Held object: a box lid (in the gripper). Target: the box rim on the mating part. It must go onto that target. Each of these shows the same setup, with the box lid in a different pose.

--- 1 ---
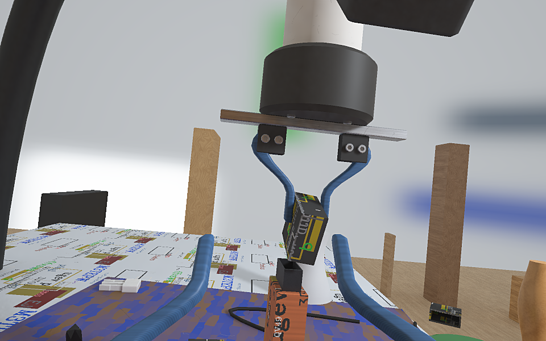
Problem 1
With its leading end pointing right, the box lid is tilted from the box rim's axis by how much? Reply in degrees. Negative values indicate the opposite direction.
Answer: -10

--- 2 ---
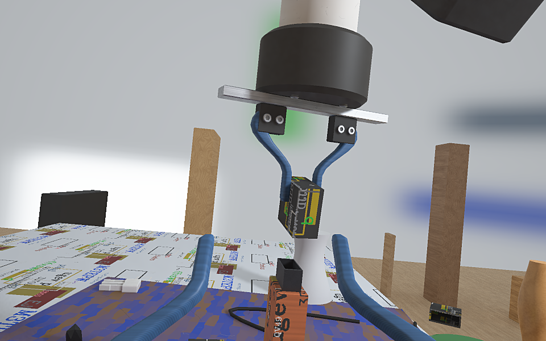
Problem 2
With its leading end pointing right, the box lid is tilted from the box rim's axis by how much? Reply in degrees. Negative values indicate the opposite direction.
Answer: -2

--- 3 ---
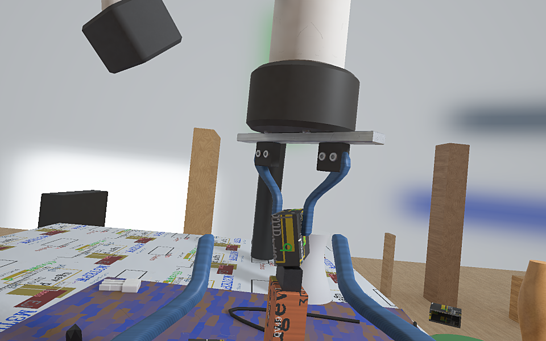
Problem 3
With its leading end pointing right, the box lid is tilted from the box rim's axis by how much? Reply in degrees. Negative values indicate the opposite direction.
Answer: 9

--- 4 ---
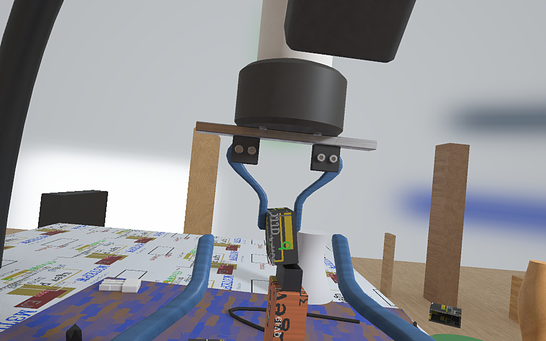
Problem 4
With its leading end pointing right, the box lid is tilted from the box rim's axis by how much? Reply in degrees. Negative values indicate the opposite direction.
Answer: 9

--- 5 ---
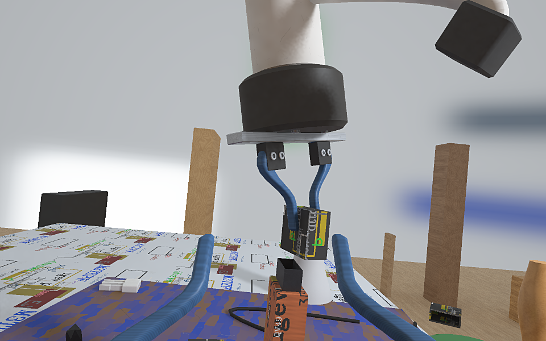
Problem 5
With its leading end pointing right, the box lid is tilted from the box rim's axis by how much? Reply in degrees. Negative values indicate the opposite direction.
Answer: 0

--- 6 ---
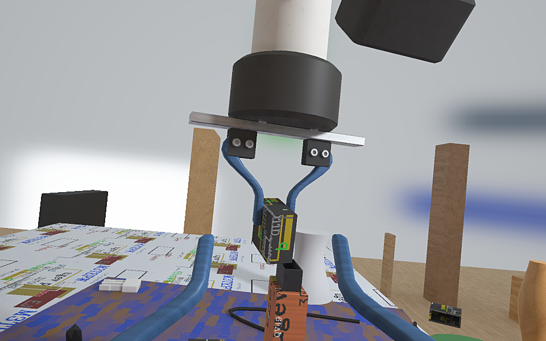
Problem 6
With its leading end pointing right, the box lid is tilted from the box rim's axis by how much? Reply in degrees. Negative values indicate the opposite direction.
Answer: -1
